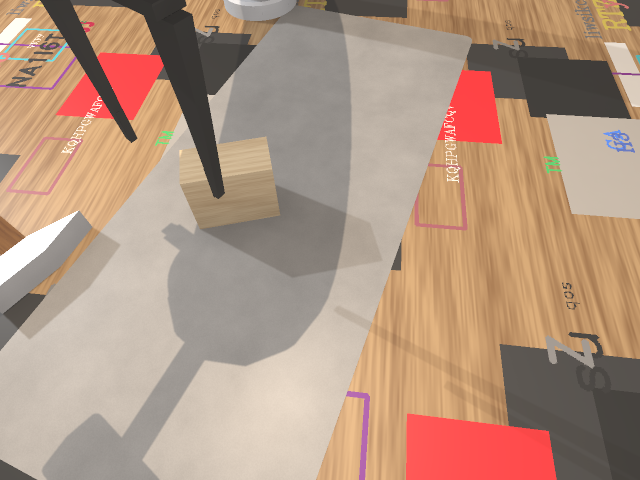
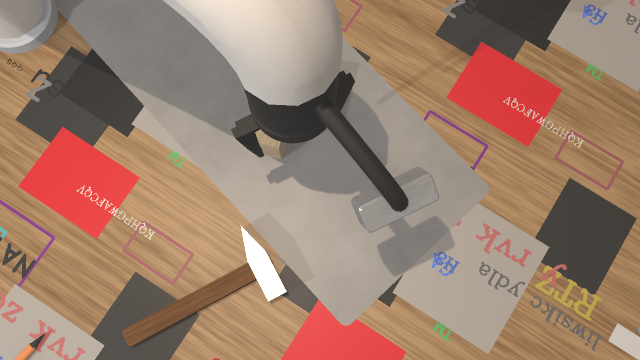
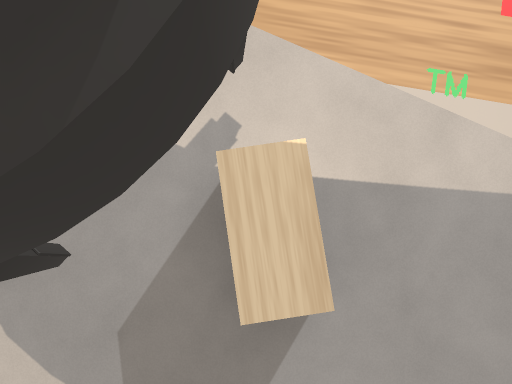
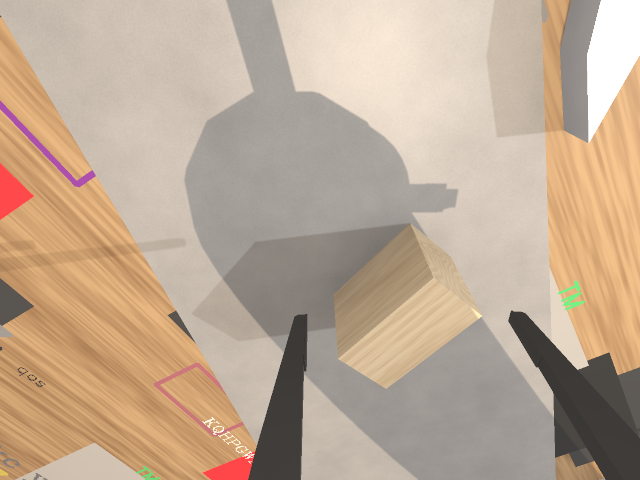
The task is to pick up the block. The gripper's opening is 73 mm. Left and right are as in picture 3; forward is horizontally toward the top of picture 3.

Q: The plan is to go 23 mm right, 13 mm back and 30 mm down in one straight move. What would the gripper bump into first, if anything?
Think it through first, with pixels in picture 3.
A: Path of the gripper's tip: (148, 157) to (229, 210)
Height above the table: 88 mm to 58 mm
Nothing is in the way.
Answer: Nothing
